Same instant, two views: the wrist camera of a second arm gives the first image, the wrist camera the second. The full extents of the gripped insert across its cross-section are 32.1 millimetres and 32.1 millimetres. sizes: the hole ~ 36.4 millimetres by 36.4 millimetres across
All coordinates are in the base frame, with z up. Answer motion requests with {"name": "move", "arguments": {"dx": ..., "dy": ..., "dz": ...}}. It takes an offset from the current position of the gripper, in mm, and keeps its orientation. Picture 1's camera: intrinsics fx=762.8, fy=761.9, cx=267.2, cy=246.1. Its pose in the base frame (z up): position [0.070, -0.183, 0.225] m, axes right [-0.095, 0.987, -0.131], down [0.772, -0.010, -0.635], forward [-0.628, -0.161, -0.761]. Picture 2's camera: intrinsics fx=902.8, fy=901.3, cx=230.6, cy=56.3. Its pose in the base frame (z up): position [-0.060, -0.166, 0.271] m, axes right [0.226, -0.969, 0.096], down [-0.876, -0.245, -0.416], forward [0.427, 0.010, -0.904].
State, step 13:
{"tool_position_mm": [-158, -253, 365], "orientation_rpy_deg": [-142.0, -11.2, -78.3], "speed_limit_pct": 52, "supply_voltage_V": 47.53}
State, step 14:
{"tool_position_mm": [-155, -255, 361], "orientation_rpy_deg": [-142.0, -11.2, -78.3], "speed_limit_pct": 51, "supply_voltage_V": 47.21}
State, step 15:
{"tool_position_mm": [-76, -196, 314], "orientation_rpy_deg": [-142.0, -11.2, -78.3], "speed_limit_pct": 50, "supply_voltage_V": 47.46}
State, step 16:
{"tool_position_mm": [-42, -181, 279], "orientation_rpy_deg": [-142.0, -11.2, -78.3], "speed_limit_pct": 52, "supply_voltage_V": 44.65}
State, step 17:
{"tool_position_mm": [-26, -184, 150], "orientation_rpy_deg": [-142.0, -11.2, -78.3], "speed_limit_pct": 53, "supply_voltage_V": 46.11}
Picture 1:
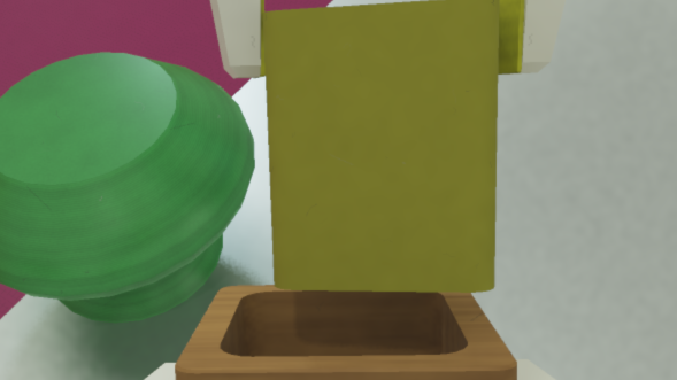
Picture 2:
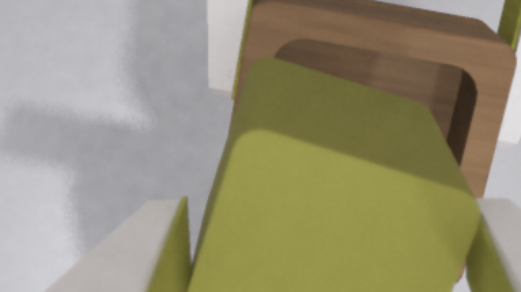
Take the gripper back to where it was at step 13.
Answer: {"name": "move", "arguments": {"dx": -132, "dy": -69, "dz": 215}}

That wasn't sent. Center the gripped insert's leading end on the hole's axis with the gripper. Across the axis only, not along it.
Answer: {"name": "move", "arguments": {"dx": 2, "dy": -7, "dz": 1}}

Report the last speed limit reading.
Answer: 53%

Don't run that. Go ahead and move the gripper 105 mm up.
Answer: {"name": "move", "arguments": {"dx": 0, "dy": 0, "dz": 105}}
